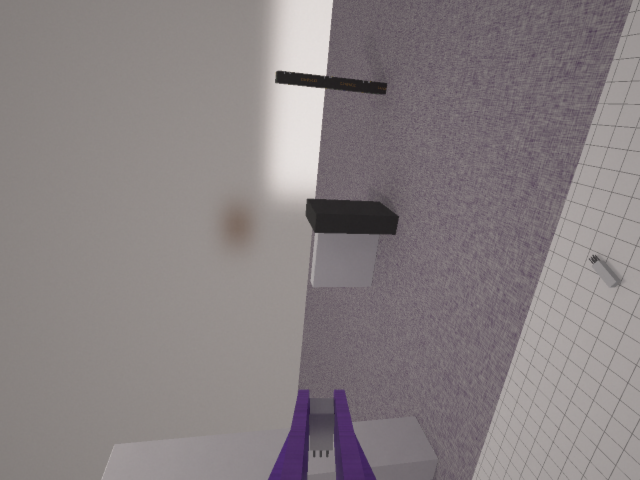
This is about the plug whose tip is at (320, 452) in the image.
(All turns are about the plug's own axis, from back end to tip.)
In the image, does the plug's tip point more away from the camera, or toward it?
away
